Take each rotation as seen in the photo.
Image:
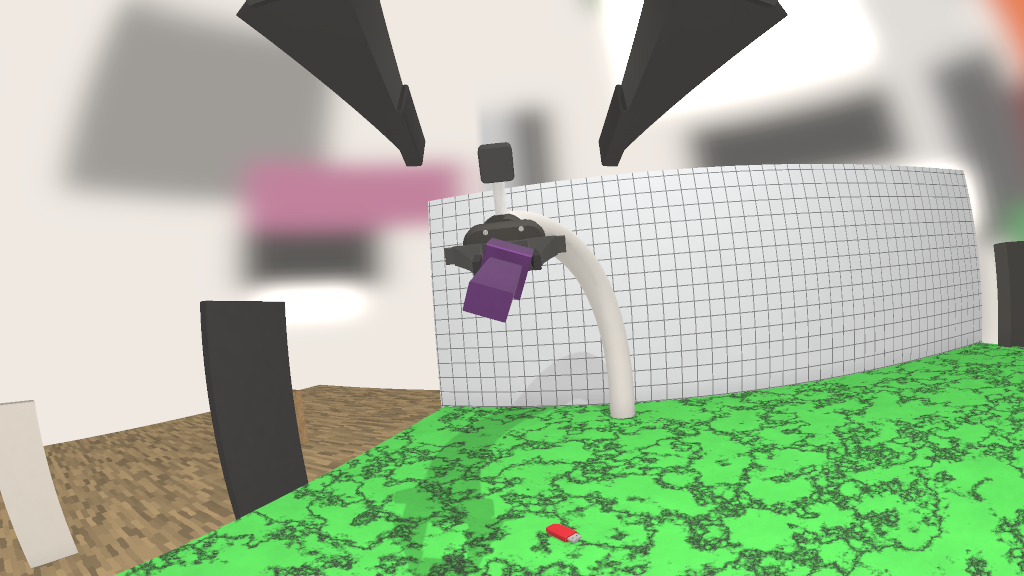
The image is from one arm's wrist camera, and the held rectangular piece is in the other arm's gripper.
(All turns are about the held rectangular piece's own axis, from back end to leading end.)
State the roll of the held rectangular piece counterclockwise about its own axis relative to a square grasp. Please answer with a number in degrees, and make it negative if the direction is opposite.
-21
